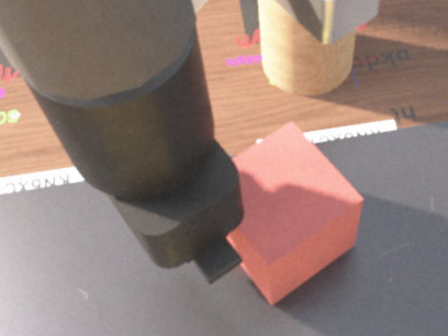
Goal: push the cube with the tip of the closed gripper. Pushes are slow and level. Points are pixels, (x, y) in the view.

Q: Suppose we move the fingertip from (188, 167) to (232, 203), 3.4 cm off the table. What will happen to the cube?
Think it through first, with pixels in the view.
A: In the view, it goes mostly right.
The center of mass is at (281, 214). Projected to the push's height, it's at (281, 209).
The push's line passes below the center of mass.
Pushing right, below the center of mass, turns it counterclockwise.
Answer: It slides, and turns counterclockwise by about 20° (seen from above).
